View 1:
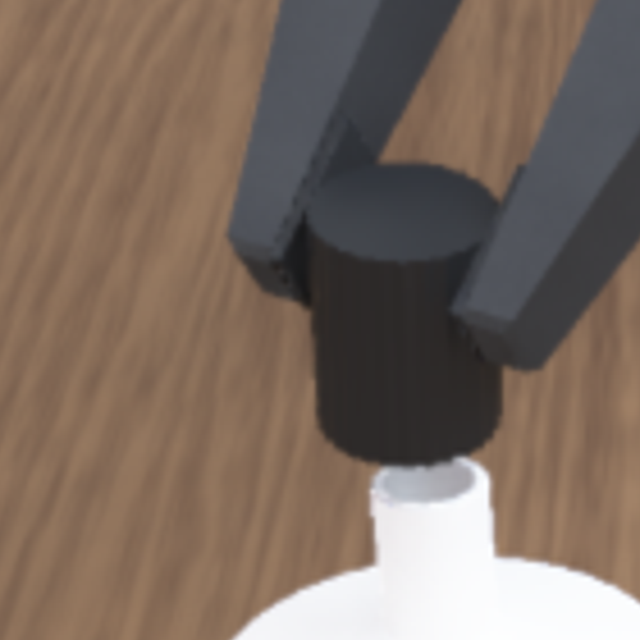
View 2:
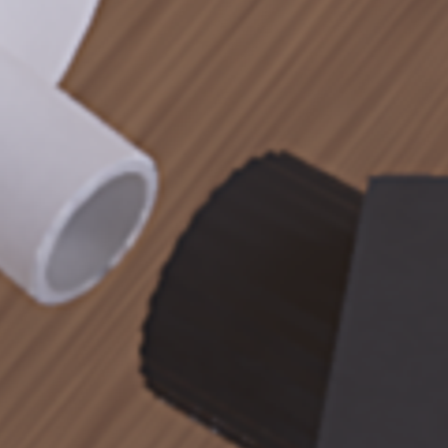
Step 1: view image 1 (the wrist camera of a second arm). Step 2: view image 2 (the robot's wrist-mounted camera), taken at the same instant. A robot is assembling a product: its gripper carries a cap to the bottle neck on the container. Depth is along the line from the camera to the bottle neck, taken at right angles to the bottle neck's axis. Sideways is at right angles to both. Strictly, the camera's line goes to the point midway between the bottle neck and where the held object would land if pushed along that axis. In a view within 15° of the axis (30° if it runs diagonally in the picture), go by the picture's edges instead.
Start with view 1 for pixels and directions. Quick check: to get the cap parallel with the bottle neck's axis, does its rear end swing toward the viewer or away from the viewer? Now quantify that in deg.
8° away

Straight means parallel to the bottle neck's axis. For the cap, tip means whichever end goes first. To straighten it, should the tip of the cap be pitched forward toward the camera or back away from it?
The tip should be pitched forward toward the camera.

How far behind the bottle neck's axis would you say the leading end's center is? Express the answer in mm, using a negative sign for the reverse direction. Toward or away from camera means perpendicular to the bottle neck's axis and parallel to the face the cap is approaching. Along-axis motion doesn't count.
-2.8

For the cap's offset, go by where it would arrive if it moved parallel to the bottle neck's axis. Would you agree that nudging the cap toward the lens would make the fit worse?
Yes
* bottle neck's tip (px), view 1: (429, 481)
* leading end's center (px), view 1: (409, 415)
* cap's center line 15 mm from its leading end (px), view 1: (405, 277)
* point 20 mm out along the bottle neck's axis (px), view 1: (414, 288)
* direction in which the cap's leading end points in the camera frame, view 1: [-0.04, 0.75, 0.66]
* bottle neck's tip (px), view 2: (97, 231)
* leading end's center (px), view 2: (226, 274)
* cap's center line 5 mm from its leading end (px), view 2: (288, 309)
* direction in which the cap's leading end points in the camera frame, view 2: [-0.84, -0.33, 0.43]
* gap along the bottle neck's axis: 8.5 mm
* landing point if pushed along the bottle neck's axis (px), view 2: (131, 200)
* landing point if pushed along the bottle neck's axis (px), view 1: (416, 495)
